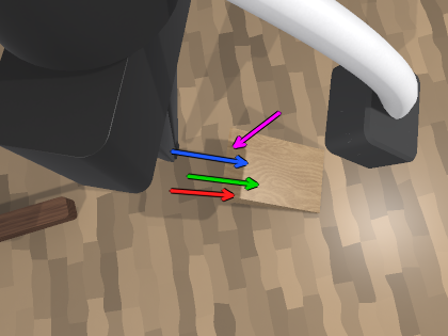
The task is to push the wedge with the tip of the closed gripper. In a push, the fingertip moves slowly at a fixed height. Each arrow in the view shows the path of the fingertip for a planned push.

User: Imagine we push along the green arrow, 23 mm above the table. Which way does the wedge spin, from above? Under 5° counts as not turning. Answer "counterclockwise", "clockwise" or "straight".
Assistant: counterclockwise
